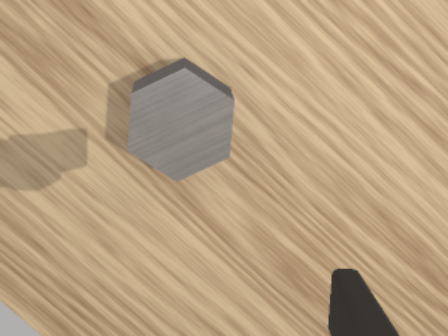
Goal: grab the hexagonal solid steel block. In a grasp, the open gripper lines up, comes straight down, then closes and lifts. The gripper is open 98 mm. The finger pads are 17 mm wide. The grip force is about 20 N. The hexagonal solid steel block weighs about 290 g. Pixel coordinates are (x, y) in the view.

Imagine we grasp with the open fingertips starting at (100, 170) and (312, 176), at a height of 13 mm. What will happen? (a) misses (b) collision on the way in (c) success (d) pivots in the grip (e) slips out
e
